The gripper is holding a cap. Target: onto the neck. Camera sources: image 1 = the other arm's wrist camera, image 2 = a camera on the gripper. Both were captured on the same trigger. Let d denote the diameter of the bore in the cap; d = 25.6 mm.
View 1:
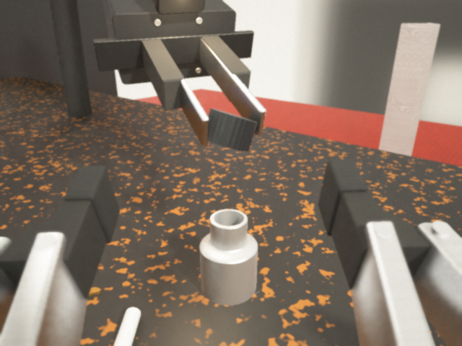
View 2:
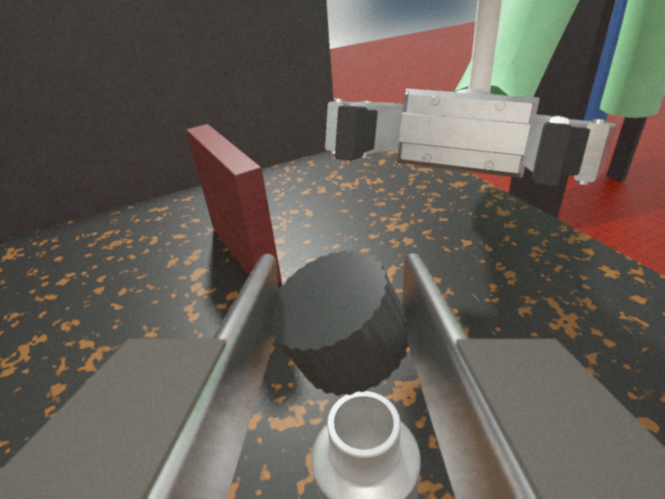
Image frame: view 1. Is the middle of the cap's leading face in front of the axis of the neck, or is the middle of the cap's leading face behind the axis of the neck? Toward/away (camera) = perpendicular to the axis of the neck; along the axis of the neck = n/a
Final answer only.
behind
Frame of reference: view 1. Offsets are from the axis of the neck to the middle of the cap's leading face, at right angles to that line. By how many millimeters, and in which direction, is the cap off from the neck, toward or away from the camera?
9 mm away from the camera
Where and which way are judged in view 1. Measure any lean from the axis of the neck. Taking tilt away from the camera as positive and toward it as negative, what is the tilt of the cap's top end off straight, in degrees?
+11°
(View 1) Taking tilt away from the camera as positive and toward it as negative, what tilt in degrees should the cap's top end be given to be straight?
-11°
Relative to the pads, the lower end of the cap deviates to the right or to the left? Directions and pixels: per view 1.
left
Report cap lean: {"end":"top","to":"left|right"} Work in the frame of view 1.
{"end":"top","to":"right"}
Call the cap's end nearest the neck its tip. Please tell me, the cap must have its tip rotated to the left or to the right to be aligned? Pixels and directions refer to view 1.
To the right.
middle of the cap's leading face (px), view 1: (225, 144)
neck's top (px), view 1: (228, 218)
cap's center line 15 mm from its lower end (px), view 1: (232, 120)
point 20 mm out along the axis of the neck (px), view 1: (228, 190)
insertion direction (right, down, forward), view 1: [-0.01, 0.92, 0.38]
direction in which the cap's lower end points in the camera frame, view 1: [-0.29, 0.94, 0.19]
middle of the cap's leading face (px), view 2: (354, 342)
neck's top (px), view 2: (363, 421)
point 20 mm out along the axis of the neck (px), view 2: (361, 383)
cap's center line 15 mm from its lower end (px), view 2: (331, 305)
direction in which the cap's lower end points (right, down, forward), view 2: [0.40, 0.71, 0.58]
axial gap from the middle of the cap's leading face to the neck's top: 48 mm
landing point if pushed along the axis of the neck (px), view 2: (360, 445)
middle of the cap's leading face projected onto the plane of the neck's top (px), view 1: (225, 211)
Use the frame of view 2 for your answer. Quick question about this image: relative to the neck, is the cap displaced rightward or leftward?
It's displaced leftward.
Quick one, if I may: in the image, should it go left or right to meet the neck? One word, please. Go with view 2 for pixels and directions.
right
